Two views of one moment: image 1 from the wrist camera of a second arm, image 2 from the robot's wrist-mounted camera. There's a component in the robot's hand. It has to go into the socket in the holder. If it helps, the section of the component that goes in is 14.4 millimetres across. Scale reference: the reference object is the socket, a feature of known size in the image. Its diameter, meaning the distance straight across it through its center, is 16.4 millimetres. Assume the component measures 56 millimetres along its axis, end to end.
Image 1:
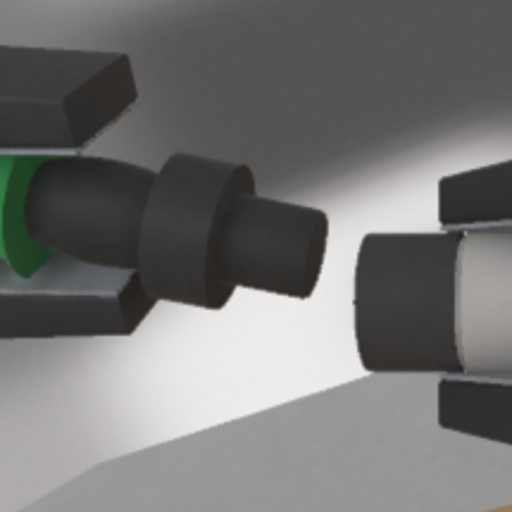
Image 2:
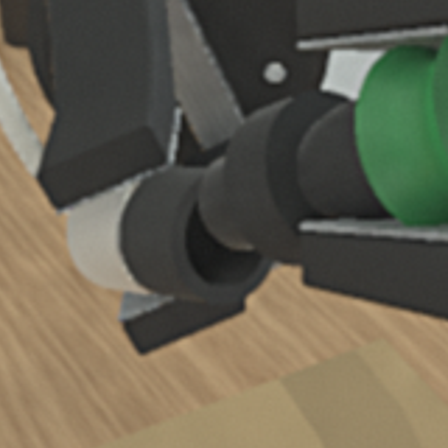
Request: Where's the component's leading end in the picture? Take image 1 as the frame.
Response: (316, 255)

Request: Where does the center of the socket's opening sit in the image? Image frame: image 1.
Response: (369, 302)

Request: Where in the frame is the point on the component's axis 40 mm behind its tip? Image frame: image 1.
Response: (64, 203)

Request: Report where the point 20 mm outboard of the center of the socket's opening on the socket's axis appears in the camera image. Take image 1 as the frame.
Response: (243, 302)

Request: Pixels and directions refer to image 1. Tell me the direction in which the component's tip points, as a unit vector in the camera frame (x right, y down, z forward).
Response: [0.98, 0.20, 0.00]

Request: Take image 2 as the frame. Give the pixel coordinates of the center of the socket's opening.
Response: (227, 235)

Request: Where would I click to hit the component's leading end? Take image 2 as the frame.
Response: (237, 203)

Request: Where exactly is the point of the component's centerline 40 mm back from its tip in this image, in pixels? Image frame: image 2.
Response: (416, 145)

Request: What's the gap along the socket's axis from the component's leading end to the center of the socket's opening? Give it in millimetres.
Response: 8.6 mm

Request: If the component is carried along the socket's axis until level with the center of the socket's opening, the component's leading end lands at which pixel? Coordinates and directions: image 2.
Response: (202, 201)

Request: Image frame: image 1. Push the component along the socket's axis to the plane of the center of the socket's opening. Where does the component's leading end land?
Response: (371, 255)

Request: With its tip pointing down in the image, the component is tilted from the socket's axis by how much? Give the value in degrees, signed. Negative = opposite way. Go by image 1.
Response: 11.8

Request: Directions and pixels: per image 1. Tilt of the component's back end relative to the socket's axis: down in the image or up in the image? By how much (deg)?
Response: Up, 11.8°

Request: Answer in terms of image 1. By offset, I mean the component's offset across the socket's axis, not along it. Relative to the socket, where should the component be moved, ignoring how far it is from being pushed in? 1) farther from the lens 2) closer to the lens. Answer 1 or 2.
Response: 2

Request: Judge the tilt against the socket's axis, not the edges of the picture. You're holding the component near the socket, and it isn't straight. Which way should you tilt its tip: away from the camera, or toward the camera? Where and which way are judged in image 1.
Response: toward

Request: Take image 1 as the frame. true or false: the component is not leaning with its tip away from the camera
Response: false
